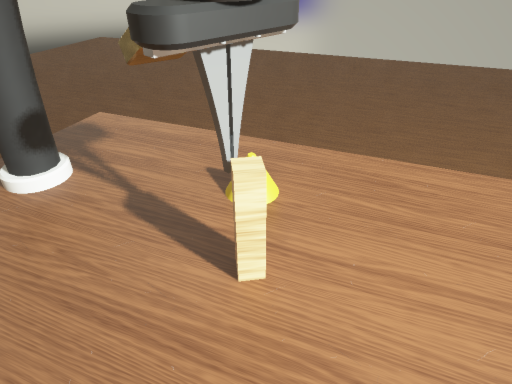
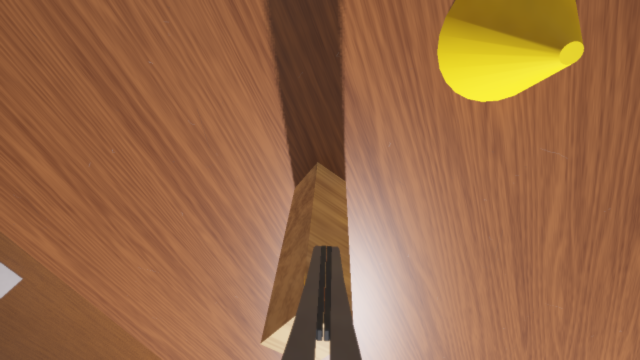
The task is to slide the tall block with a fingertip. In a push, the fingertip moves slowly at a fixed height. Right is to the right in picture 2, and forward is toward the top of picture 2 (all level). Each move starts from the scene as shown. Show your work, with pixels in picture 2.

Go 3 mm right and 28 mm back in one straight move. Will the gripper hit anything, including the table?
Path of the gripper's tip: (326, 250) to (331, 294)
Height above the table: 99 mm to 99 mm
After 10 mm, a finger hits the tall block at (307, 315).
Answer: Yes

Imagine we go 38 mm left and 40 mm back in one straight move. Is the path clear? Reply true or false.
Path of the gripper's tip: (326, 250) to (249, 306)
Height above the table: 99 mm to 99 mm
After 12 mm, a finger hits the tall block at (304, 282).
Answer: false

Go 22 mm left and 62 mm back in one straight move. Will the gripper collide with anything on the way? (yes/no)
Path of the gripper's tip: (326, 250) to (284, 333)
Height above the table: 99 mm to 99 mm
After 9 mm, a finger hits the tall block at (300, 312).
Answer: yes
